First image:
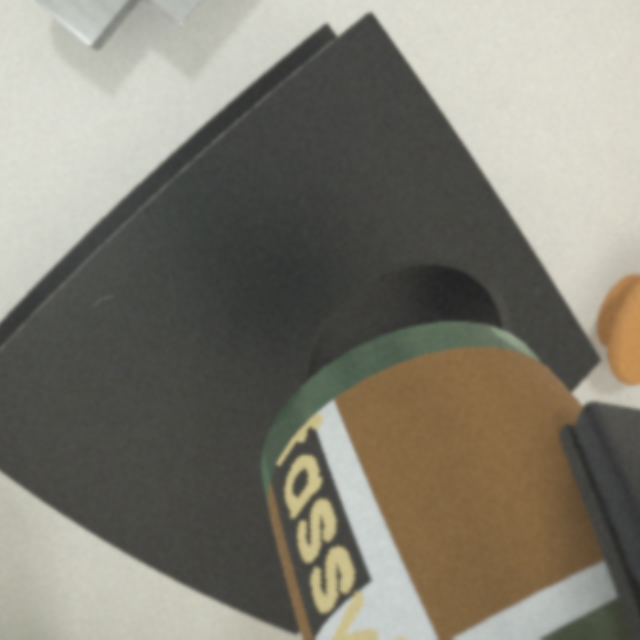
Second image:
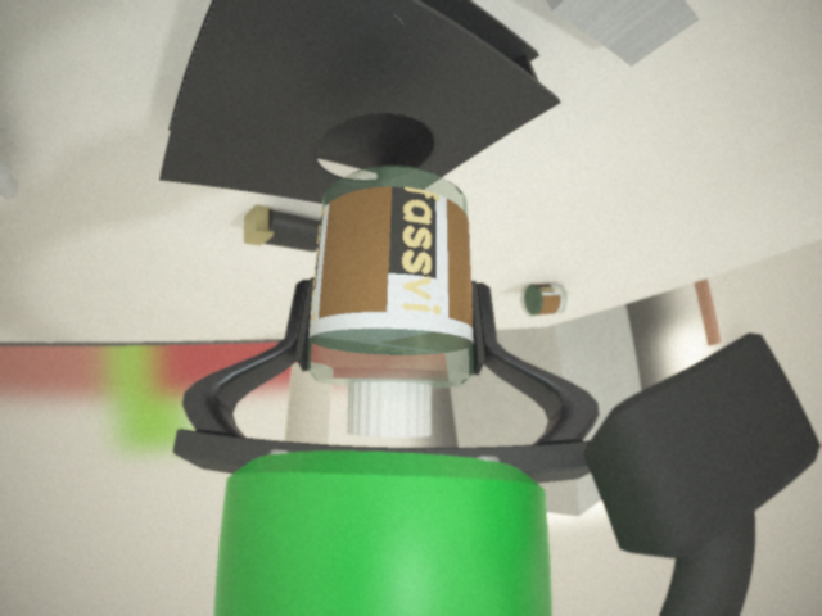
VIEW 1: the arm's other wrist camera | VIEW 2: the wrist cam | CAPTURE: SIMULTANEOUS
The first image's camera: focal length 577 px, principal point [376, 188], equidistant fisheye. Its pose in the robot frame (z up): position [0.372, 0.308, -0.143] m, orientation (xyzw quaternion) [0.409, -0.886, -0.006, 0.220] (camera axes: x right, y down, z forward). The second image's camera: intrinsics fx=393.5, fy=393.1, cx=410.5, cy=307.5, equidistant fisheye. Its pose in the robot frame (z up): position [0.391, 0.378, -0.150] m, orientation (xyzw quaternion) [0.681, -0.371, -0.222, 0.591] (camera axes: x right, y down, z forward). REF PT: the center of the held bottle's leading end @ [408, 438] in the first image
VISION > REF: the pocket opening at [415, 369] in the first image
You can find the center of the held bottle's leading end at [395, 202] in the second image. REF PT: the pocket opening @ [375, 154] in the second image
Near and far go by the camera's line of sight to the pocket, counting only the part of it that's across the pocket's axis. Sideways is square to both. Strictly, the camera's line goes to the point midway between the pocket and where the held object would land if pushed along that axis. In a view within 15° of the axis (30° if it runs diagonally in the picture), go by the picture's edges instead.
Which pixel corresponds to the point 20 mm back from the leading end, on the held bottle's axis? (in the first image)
[471, 553]

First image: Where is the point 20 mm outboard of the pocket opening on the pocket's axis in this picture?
[470, 424]

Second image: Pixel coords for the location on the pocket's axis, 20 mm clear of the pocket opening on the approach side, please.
[382, 205]

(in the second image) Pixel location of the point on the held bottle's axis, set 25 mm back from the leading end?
[392, 289]

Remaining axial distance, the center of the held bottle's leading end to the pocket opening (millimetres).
27.9 mm

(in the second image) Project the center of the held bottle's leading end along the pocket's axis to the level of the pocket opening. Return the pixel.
[384, 124]

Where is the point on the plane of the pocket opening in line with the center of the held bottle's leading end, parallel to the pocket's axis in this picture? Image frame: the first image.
[338, 349]

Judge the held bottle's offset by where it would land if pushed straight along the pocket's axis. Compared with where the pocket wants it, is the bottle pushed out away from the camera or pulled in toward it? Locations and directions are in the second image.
Pulled in

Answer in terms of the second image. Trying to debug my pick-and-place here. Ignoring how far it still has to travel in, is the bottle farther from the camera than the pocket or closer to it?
Closer

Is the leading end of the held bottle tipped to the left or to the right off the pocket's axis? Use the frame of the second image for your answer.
right

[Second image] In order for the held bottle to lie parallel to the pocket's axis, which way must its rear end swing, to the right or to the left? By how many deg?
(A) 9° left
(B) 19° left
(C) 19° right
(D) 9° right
D

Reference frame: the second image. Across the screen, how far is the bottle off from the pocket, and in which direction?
3.9 mm to the right

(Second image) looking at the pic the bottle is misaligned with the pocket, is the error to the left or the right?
to the right

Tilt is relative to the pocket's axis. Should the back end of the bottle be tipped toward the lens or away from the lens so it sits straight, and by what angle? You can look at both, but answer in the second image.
Away from the lens, 3°

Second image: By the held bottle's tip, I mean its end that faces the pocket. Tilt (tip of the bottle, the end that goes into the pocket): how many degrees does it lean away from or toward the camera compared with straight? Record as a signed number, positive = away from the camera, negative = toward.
3°

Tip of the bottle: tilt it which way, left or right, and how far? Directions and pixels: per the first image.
8° to the left
